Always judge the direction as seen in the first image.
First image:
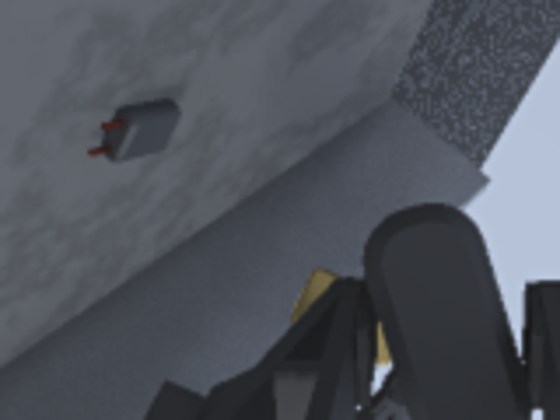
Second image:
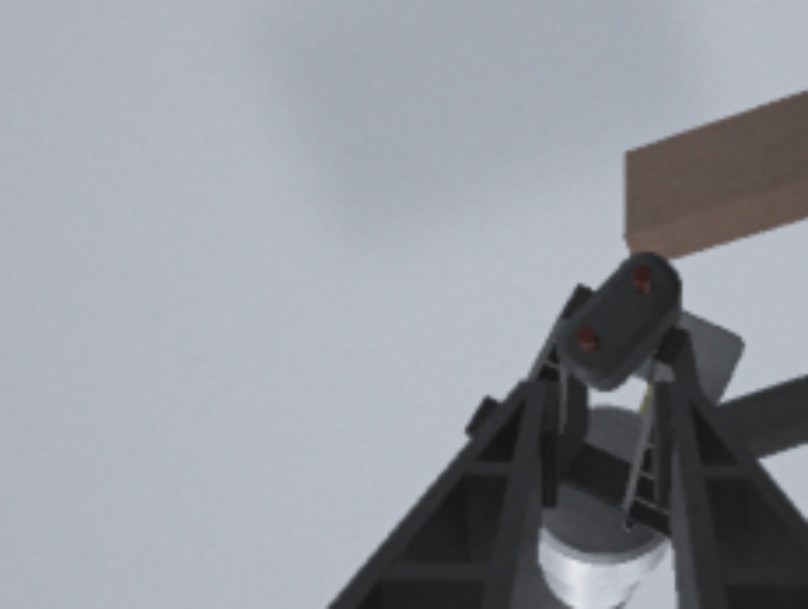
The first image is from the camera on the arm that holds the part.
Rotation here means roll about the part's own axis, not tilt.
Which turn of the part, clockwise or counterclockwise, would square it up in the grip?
Clockwise

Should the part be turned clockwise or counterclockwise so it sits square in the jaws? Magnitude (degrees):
Clockwise, 18 degrees
